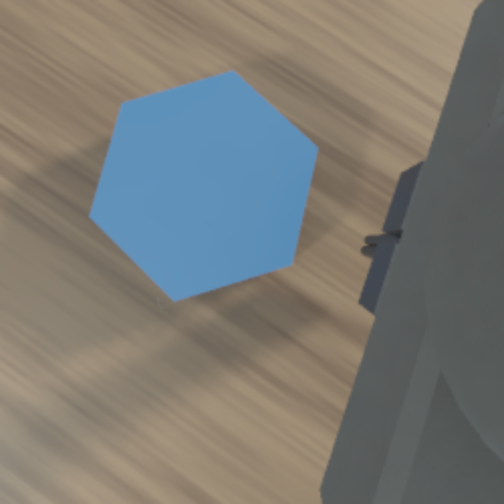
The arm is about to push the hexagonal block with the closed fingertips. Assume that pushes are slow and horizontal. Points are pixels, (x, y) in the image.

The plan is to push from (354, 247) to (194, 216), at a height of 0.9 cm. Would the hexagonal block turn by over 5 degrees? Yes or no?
Yes
